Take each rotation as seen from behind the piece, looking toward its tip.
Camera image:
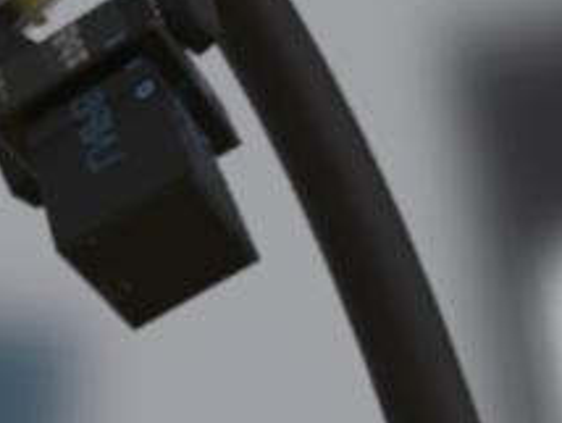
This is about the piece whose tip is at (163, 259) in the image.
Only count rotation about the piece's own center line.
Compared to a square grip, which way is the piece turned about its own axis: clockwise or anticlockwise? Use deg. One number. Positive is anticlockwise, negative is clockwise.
+16

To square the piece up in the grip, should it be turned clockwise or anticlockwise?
Clockwise
